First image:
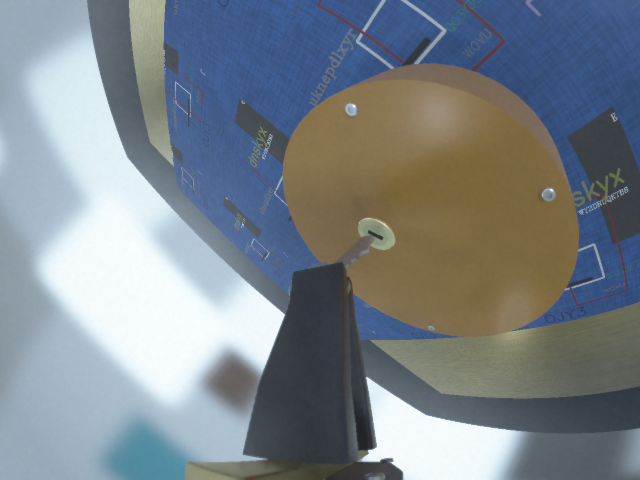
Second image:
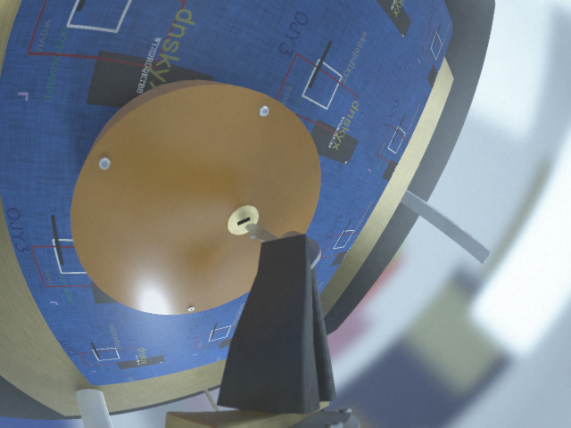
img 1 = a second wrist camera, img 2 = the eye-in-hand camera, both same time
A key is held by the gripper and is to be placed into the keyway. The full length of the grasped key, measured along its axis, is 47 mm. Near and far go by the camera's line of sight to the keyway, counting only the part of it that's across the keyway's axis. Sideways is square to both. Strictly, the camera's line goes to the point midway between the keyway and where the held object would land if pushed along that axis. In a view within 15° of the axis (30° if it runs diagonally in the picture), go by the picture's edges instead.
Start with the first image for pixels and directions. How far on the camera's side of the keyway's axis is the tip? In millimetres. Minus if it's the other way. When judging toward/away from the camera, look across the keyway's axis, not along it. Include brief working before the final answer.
The first image: tip at [373, 237], keyway at [375, 235]
The second image: tip at [246, 226], keyway at [243, 221]
Let g be the gap along the axis, d the offset away from the first image's camera, and s the offset to the right in the first image
s ≈ -0.4 mm
In the first image it looks 1.5 mm out along the axis: 0.79 g + 0.62 d = 1.5
In the second image it looks 3.6 mm out along the axis: 0.71 g - 0.59 d - 0.38 s = 3.6
Solving: g = 3.3 mm, d = -1.8 mm
Answer: 1.8
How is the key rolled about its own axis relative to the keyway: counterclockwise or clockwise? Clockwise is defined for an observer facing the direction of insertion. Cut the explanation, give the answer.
Counterclockwise
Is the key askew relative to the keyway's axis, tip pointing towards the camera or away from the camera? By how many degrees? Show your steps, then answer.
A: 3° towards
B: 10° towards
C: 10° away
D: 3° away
If it were straight, the key would be seen about 53° from end-on
It's seen about 63° from end-on
Its tail end leans 63 - 53 = 10° away from the camera, so its tip points towards the camera
Answer: B
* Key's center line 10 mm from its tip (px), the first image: [358, 250]
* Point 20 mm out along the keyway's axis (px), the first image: [355, 264]
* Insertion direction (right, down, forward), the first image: [0.56, -0.66, 0.50]
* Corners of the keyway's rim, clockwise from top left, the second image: [237, 222], [249, 216], [250, 220], [237, 225]
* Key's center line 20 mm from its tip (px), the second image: [270, 242]
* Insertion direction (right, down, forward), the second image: [-0.56, -0.54, 0.63]
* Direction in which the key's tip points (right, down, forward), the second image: [-0.72, -0.35, 0.60]
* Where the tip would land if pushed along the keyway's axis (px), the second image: [244, 223]
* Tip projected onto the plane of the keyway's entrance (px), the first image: [376, 232]
